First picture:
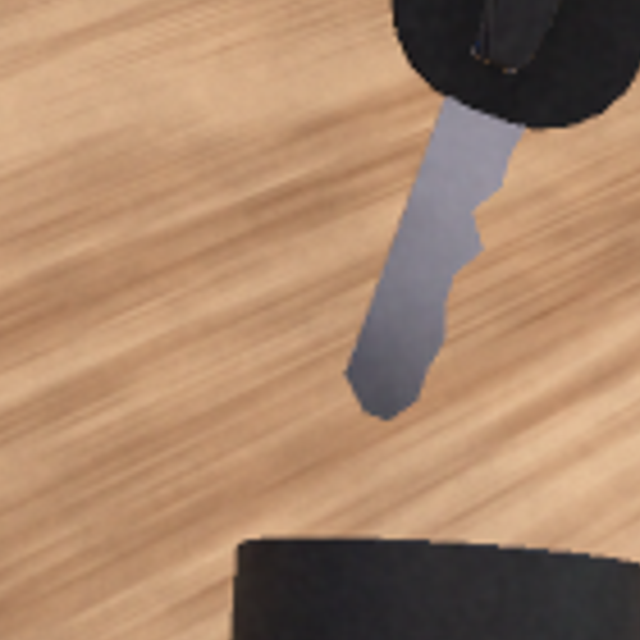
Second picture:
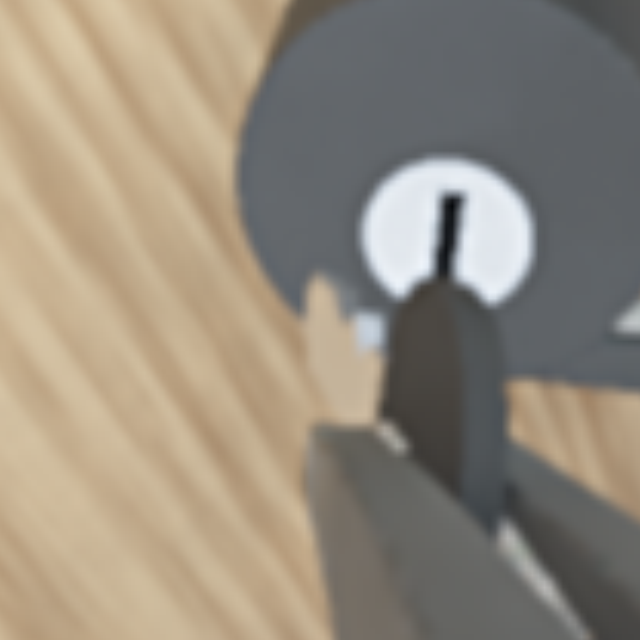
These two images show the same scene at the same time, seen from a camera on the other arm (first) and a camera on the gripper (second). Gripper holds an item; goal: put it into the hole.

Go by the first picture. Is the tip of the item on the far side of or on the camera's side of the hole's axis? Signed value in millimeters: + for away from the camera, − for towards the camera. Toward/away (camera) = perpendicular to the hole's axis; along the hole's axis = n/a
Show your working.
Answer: The first picture: leading end at (374, 415), hole at (396, 553)
The second picture: leading end at (318, 305), hole at (447, 237)
Let g be the gap along the axis, d the offset away from the first picture's camera, and s the offset to the right in the first picture
s ≈ -2.9 mm
In the first picture it looks 13.8 mm out along the axis: 1.0 g - 0.07 d = 13.8
In the second picture it looks -9.8 mm across the axis (right is positive): -0.99 d + 0.17 s = -9.8
Solving: g = 14.5 mm, d = 9.4 mm
=> 9.4

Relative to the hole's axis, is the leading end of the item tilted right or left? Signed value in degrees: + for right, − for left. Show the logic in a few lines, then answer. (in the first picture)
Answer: Leading end at (374, 415)
30 mm back along its center line: (476, 137)
If it were straight, that would be at (387, 131)
The difference has a component of 88.5 px right
At about 9.75 px/mm, that's 88.5 / 9.75 = 9.1 mm
Its rear end leans asin(9.1 / 30) = 18° that way, so its leading end points left
=> -18

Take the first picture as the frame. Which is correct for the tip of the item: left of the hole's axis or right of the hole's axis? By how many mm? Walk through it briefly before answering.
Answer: Leading end at (374, 415), hole at (396, 553)
Gap along the axis ≈ 14.4 mm
Pushed straight in, it lands at (366, 558)
Its miss has a component of 29.6 px left
Scale that way ≈ 10.16 px/mm
Offset = 29.6 / 10.16 = 2.9 mm
=> left, 2.9 mm

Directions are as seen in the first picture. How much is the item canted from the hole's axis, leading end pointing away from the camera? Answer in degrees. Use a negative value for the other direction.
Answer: 13
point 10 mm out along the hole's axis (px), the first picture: (402, 449)
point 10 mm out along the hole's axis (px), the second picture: (438, 289)
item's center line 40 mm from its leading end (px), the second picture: (414, 452)
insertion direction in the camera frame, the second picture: [0.28, -0.45, 0.85]
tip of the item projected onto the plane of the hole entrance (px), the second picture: (339, 230)
